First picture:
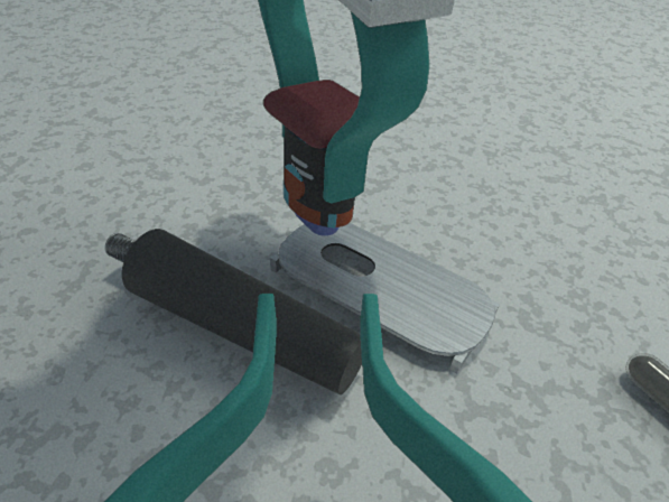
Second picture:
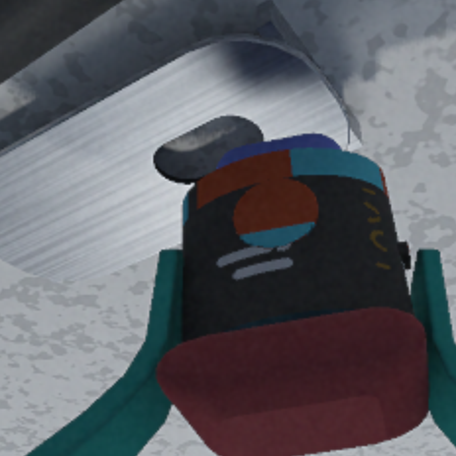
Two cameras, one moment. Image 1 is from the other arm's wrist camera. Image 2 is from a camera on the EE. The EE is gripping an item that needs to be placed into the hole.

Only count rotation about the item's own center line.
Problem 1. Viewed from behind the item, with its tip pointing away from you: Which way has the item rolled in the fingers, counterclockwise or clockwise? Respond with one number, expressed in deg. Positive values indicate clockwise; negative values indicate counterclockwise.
-10
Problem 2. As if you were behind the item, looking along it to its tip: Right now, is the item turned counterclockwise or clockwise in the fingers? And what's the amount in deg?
counterclockwise, 10°
